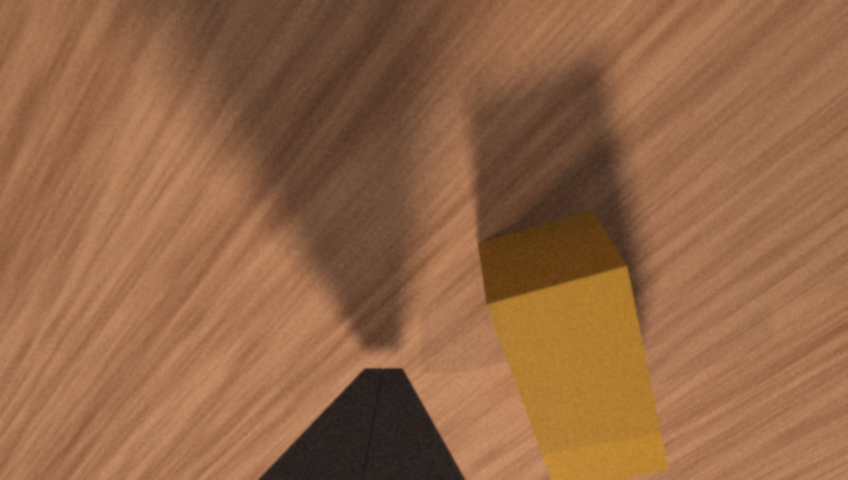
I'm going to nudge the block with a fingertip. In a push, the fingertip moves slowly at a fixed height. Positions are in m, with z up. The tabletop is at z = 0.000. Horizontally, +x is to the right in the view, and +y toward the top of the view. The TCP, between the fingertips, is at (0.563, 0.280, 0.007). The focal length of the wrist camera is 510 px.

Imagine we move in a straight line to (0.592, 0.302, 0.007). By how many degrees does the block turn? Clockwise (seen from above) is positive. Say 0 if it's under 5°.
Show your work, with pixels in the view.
The push goes from (386, 393) to (552, 301).
In the view, it goes mostly right.
The center of mass is at (573, 356). Projected to the push's height, it's at (570, 350).
The push's line passes above the center of mass.
Pushing right, above the center of mass, turns it clockwise.
Answer: 20
